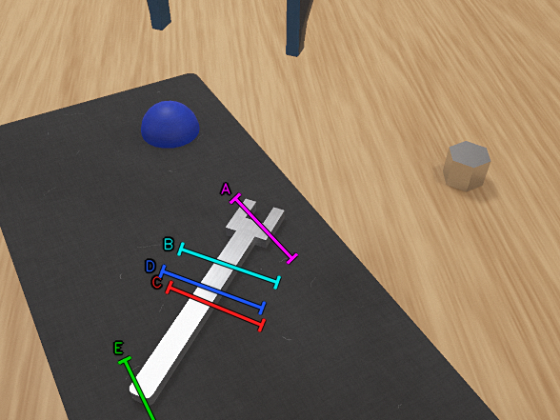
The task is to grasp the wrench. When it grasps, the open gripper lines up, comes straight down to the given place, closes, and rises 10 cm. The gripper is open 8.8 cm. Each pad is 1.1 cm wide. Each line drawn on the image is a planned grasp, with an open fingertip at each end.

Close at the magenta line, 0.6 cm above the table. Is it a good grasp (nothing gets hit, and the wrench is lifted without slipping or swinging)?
No.
